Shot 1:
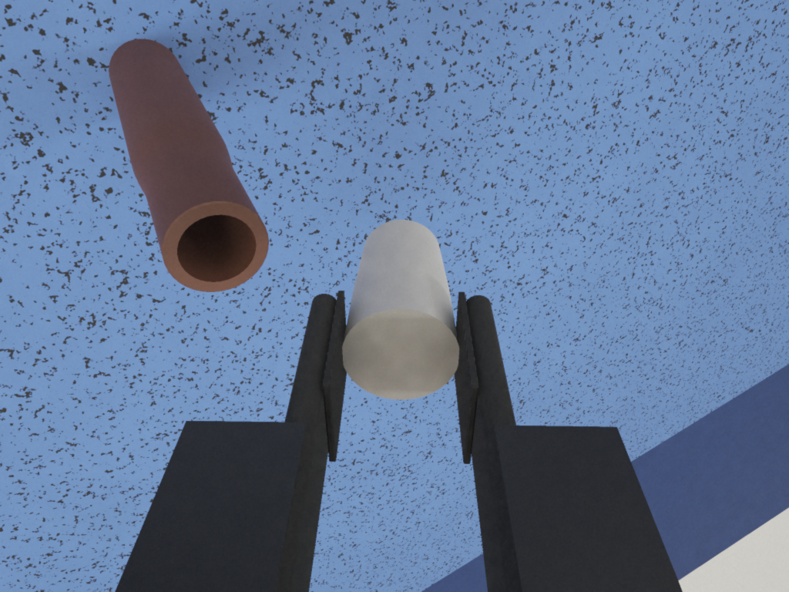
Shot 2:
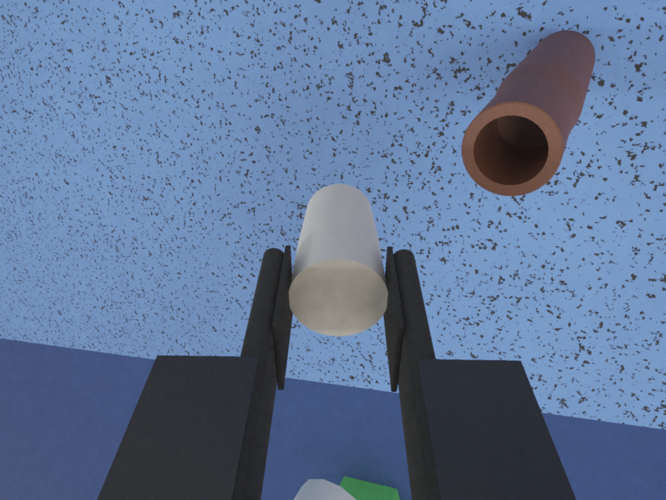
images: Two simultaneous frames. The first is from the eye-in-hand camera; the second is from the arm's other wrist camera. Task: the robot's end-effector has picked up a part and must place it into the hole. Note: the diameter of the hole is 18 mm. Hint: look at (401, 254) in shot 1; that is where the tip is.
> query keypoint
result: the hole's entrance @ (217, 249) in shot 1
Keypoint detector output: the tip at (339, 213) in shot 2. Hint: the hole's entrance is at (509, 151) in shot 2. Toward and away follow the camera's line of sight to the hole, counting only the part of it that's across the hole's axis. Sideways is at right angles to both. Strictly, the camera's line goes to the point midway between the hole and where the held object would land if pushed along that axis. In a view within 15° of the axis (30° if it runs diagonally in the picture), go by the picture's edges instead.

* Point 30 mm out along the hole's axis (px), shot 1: (249, 326)
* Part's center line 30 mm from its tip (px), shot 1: (400, 349)
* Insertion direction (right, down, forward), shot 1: [-0.41, -0.56, 0.72]
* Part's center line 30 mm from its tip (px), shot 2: (338, 293)
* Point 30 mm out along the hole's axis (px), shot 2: (484, 194)
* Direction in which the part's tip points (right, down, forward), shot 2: [0.02, -0.57, 0.82]
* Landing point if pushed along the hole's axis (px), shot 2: (389, 168)
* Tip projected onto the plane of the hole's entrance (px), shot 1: (342, 184)
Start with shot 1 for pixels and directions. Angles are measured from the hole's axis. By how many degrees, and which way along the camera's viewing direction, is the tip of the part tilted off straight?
13° away from the camera
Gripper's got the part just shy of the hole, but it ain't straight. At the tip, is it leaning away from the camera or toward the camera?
Away
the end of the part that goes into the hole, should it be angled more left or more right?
left
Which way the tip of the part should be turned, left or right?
It should be turned to the left.
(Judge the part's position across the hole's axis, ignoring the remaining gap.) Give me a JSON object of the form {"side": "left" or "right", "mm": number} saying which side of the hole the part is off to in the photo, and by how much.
{"side": "right", "mm": 33}
